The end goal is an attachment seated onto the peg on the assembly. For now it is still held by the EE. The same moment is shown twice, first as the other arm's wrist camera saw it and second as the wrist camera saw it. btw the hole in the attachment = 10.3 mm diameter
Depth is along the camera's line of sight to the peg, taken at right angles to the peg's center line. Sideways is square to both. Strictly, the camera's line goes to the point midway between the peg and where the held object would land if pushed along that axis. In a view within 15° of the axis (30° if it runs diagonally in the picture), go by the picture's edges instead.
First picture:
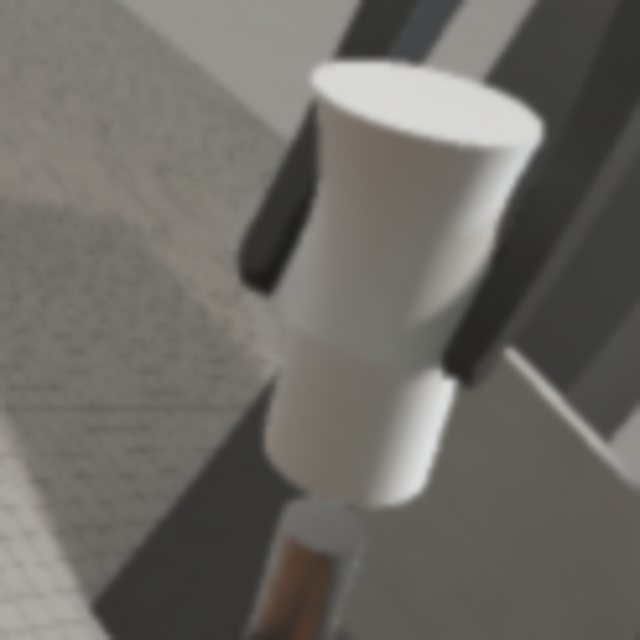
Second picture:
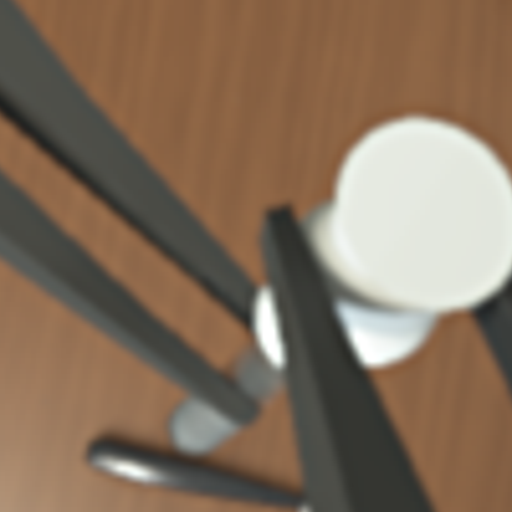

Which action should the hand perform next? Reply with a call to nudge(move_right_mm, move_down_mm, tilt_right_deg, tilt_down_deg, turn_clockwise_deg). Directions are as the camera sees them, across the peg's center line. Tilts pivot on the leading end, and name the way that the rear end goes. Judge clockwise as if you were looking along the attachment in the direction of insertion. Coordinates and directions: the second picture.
nudge(0.0, 0.0, 0, 0, 0)
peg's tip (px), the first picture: (324, 524)
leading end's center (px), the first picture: (344, 456)
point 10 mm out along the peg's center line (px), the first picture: (345, 451)
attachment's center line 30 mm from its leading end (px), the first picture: (408, 198)
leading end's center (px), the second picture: (319, 319)
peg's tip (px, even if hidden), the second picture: (298, 337)
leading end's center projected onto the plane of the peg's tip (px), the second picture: (298, 337)
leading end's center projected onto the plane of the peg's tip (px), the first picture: (324, 524)
